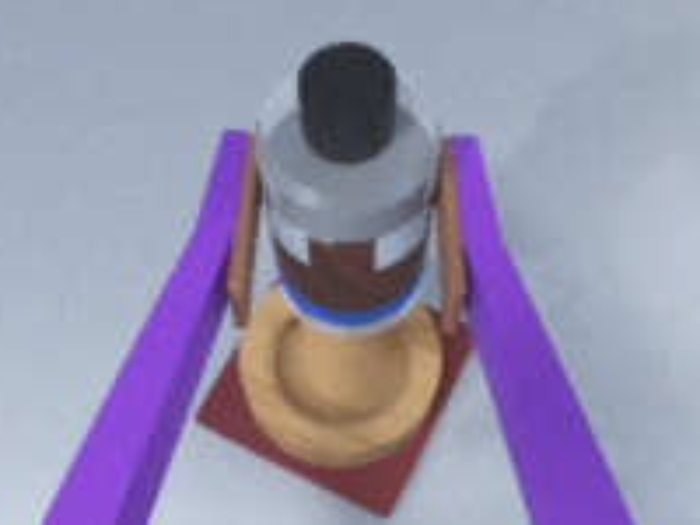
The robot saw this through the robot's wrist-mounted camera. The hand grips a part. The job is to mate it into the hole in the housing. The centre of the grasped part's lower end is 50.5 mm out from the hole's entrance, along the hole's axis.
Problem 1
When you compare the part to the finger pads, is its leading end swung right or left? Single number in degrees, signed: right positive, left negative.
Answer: 1
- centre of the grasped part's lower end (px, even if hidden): (351, 275)
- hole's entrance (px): (340, 355)
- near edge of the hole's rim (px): (338, 420)
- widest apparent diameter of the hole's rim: 136 px
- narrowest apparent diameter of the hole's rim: 126 px
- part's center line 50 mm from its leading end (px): (348, 143)
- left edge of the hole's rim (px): (272, 353)
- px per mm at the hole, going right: 3.8
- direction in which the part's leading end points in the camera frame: [0.02, 0.52, 0.85]
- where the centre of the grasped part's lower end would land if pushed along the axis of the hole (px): (348, 355)
